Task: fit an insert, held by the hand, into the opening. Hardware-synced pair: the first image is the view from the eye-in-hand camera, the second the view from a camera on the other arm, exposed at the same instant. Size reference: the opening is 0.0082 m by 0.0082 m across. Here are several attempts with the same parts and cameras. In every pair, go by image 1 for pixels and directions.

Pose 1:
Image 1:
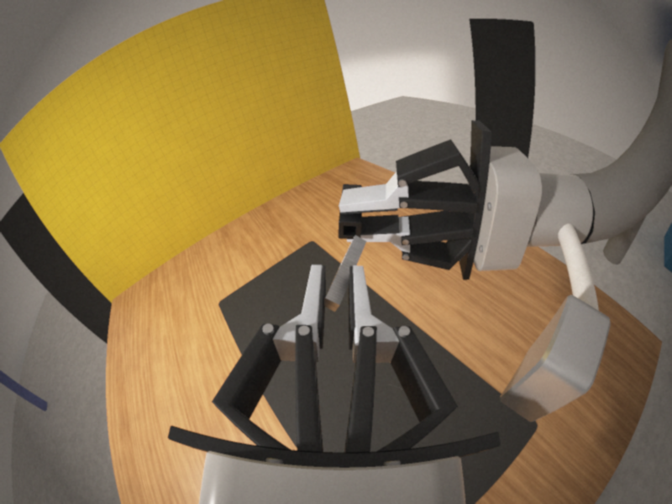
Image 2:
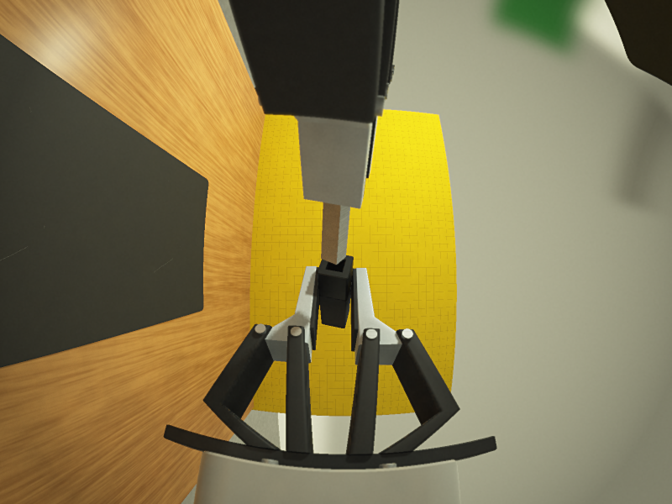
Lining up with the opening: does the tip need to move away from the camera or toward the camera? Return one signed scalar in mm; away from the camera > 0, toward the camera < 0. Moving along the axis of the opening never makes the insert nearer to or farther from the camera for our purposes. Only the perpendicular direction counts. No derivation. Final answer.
0
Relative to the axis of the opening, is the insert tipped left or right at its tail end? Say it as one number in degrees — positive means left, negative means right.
15.4

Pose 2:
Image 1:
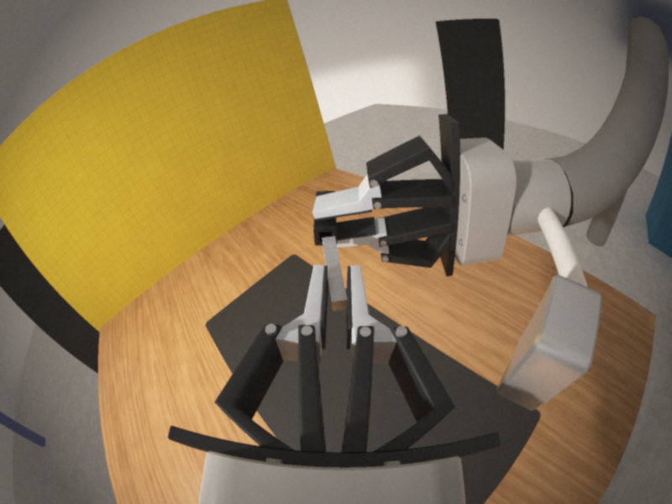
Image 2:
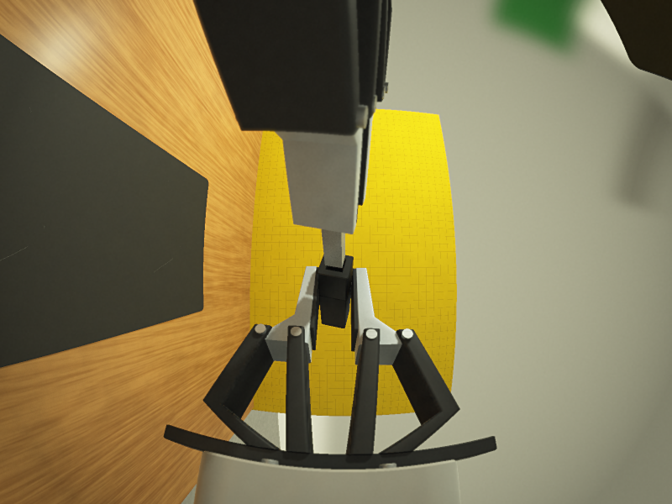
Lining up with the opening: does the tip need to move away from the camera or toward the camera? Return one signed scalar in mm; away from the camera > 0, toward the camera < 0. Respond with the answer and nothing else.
0
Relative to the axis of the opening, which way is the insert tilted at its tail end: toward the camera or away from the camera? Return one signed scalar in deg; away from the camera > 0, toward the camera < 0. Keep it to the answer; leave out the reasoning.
0.2
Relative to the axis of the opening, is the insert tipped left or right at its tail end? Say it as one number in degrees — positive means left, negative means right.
-5.9

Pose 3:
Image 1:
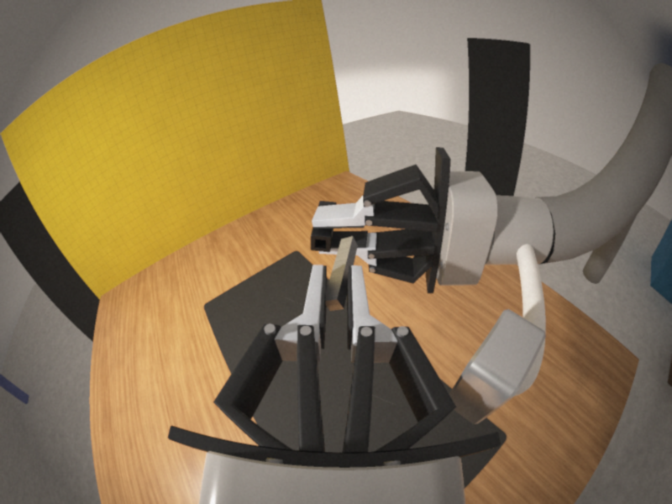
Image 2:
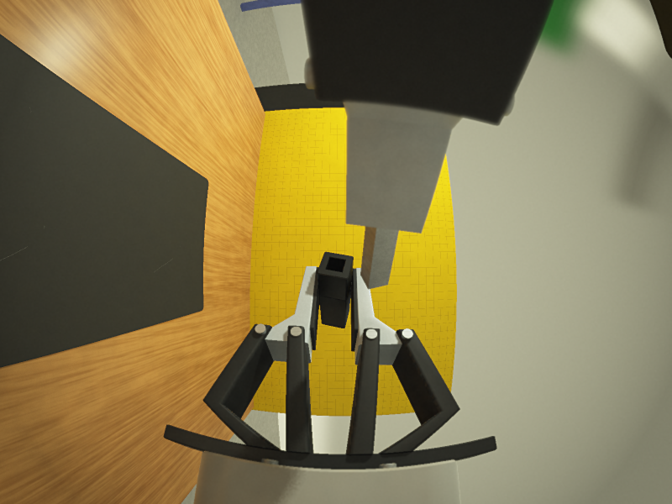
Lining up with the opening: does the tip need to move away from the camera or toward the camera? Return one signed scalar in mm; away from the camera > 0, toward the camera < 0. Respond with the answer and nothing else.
20
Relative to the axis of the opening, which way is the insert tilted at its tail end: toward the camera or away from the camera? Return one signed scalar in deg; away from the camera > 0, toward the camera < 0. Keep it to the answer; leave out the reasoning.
1.0
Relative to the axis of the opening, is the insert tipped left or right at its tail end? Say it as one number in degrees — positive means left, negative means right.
6.8
